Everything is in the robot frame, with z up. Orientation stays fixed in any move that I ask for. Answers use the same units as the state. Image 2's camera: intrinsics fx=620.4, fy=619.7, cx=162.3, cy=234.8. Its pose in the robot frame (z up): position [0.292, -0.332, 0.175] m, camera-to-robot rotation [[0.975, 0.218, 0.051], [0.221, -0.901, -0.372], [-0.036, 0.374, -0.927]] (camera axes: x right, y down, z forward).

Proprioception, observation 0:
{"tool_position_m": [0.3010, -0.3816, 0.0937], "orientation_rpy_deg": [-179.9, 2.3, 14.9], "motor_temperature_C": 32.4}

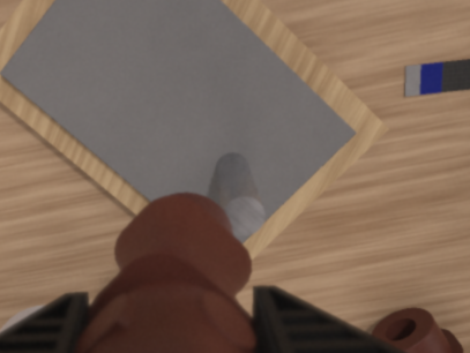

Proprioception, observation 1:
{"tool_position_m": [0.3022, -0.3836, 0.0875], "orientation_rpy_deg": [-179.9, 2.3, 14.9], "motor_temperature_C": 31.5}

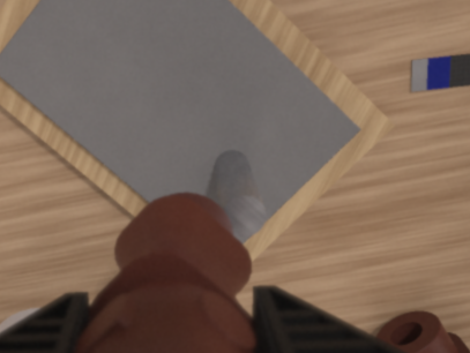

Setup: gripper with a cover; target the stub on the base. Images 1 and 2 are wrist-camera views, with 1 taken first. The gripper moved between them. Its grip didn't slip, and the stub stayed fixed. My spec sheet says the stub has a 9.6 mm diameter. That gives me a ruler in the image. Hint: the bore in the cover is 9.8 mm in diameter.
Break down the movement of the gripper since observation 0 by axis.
[0.0012, -0.0020, -0.0062]
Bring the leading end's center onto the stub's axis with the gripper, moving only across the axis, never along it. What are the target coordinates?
[0.3135, -0.3770, 0.0875]
